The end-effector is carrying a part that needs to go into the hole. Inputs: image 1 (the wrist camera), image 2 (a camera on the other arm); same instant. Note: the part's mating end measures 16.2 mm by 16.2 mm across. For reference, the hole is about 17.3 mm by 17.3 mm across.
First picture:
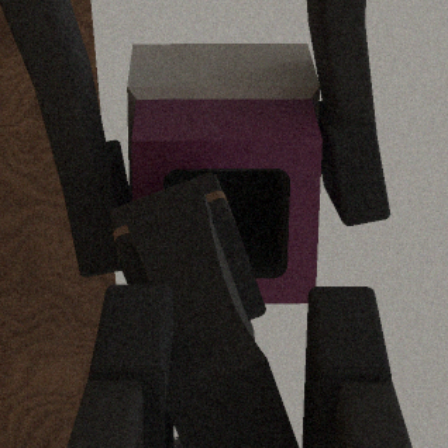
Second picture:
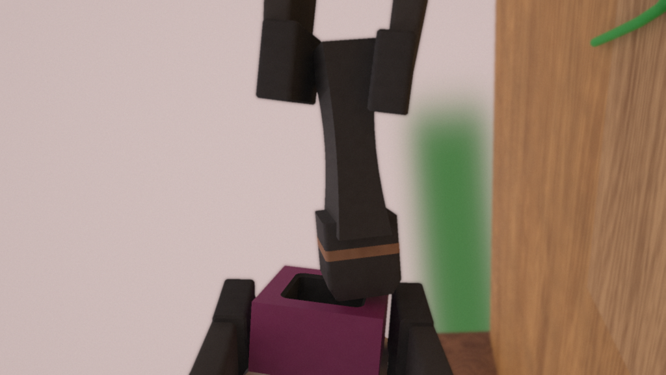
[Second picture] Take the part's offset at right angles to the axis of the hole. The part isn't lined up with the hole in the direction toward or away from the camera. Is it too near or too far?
Too near

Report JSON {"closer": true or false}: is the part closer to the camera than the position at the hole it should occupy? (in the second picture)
{"closer": true}

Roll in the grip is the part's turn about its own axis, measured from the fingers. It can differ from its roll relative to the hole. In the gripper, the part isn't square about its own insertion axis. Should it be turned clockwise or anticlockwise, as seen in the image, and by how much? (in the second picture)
clockwise, 18°

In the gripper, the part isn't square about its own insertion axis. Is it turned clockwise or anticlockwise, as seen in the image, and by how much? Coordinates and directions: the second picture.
anticlockwise, 18°

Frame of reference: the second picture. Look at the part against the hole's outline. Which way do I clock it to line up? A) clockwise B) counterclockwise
A

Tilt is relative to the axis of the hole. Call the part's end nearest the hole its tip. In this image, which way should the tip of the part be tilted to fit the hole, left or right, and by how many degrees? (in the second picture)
Left, 9 degrees

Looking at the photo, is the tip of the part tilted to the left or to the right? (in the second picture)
To the right.

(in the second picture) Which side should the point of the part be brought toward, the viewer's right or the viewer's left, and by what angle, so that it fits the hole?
The viewer's left, 9°

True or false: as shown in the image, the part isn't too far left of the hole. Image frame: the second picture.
True

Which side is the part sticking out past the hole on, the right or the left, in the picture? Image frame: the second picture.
right

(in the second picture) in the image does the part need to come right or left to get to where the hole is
left
